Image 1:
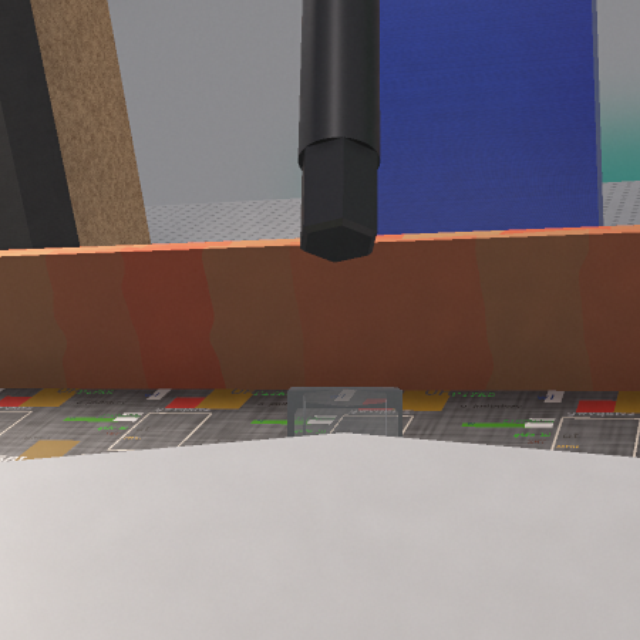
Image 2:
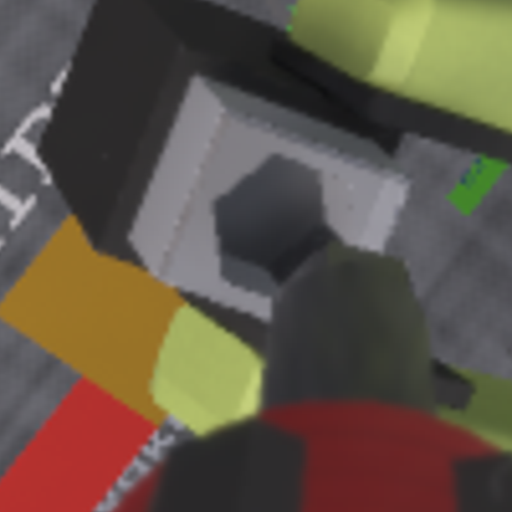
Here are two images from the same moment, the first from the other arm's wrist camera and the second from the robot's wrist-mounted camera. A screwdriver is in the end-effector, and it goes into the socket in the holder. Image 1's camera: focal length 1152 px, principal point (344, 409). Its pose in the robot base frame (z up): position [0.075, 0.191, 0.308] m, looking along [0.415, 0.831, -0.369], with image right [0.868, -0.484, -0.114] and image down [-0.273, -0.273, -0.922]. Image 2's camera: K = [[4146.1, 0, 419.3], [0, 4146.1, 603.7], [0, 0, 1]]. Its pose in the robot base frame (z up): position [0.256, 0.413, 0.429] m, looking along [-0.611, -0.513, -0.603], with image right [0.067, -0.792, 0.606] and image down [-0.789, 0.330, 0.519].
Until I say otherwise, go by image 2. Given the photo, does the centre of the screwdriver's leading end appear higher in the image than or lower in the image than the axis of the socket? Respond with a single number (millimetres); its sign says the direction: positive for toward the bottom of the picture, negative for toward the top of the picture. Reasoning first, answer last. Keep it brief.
Tip at (349, 313), socket at (285, 230)
Gap along the axis ≈ 15.7 mm
Pushed straight in, it lands at (298, 250)
Its miss has a component of 20.3 px toward the bottom of the picture
Scale that way ≈ 16.64 px/mm
Offset = 20.3 / 16.64 = 1.2 mm
Final answer: 1.2
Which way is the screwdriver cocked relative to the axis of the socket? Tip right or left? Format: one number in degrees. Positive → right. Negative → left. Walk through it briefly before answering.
Tip at (349, 313)
30 mm back along its center line: (347, 411)
If it were straight, that would be at (467, 457)
The difference has a component of 117.7 px left
At about 20.23 px/mm, that's 117.7 / 20.23 = 5.8 mm
Its tail end leans asin(5.8 / 30) = 11° that way, so its tip points right
Final answer: 11
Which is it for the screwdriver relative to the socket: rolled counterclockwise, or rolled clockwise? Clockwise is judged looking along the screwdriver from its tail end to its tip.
Counterclockwise
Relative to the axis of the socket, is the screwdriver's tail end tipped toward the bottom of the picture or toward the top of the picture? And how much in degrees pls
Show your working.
Tip at (349, 313)
30 mm back along its center line: (347, 411)
If it were straight, that would be at (467, 457)
The difference has a component of 48.8 px toward the top of the picture
At about 19.9 px/mm, that's 48.8 / 19.9 = 2.5 mm
Its tail end leans asin(2.5 / 30) = 5° that way, so its tip points toward the bottom of the picture
Final answer: 5 degrees up
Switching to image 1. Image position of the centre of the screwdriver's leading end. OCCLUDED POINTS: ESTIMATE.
(338, 244)
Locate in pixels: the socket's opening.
(345, 398)
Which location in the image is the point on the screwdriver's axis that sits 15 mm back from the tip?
(339, 122)
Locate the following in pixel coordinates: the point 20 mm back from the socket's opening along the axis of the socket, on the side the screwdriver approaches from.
(346, 208)
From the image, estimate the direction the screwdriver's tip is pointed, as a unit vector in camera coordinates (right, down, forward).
[-0.01, 0.93, -0.38]
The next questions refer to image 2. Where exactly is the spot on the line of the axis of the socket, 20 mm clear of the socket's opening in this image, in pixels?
(350, 310)
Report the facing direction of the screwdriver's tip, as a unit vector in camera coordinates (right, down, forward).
[-0.01, -0.23, 0.97]
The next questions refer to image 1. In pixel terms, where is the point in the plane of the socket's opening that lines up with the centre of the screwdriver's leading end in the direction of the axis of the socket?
(337, 395)
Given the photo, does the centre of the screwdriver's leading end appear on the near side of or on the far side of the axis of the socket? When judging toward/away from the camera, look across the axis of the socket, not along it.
Near side
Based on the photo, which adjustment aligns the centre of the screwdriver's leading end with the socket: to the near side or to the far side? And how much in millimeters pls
1.2 mm to the far side
